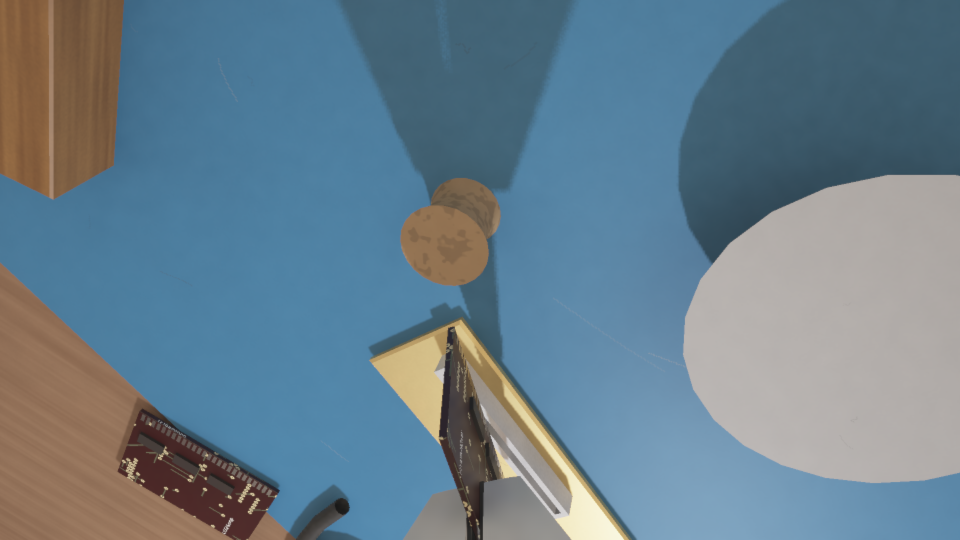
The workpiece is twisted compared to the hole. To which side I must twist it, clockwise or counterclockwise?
Counterclockwise

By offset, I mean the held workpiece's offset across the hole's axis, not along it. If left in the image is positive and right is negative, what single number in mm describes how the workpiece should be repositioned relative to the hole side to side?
-8 mm

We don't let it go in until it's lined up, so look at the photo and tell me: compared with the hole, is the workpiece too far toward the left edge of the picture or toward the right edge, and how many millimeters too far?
Toward the left edge, 8 mm

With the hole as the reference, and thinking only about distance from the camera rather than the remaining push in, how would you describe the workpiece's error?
Closer to the camera than the target

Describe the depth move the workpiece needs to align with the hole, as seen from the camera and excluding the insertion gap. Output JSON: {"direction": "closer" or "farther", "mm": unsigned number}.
{"direction": "farther", "mm": 13}

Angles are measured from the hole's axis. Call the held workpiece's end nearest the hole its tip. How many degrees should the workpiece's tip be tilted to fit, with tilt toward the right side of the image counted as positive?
12.5°

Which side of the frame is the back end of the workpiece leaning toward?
Right

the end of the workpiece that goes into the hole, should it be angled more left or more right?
right

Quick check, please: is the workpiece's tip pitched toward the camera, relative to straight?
No

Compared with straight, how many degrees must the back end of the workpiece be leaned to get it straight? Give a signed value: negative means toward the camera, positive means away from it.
+10.7°

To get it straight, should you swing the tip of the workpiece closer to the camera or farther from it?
closer
